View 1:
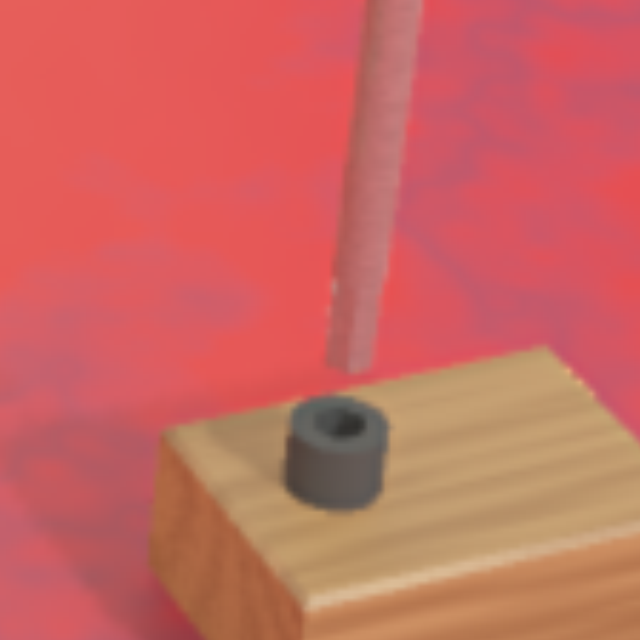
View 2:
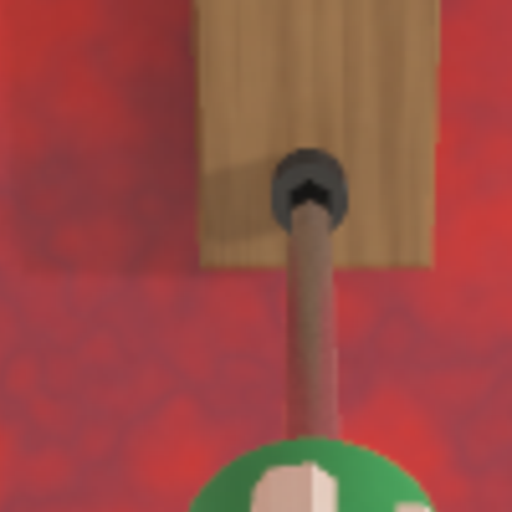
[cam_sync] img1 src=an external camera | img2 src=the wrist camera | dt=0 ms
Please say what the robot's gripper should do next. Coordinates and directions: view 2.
It's lined up and straight, so slide it straight in.
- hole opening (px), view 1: (339, 423)
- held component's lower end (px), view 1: (347, 361)
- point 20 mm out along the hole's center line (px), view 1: (362, 251)
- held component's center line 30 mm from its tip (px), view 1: (381, 93)
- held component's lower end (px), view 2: (309, 220)
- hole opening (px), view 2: (309, 201)
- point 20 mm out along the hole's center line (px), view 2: (310, 253)
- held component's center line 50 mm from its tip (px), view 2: (310, 380)
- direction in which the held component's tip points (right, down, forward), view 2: [0.00, -0.45, 0.90]
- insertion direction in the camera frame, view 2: [0.00, -0.44, 0.90]
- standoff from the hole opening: 7 mm
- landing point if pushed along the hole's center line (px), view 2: (309, 202)
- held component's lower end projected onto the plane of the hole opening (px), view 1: (339, 423)
